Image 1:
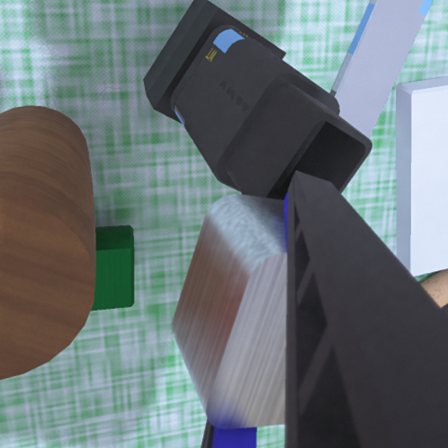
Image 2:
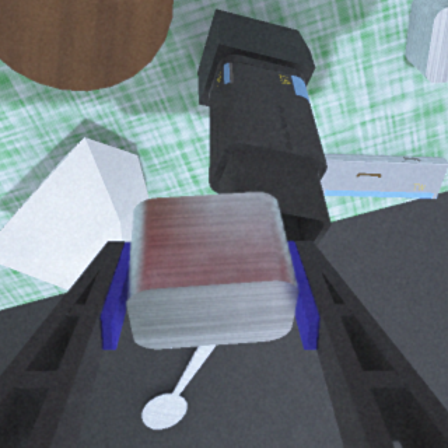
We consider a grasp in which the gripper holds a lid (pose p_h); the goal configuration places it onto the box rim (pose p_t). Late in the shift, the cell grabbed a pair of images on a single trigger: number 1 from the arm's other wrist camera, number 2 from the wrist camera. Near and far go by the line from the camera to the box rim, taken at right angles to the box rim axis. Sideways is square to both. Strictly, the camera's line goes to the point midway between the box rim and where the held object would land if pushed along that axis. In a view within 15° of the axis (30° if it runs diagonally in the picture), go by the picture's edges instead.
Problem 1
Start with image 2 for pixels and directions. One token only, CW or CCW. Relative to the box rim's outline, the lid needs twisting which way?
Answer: CW

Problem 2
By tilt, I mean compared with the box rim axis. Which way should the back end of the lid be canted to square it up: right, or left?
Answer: It should be canted left.

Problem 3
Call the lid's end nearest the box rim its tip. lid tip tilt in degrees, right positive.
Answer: -4

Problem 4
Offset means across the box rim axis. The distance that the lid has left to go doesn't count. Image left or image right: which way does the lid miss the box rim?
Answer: Image left

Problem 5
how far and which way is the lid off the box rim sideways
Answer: 15.5 mm left

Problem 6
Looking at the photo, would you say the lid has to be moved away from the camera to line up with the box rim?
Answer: Yes
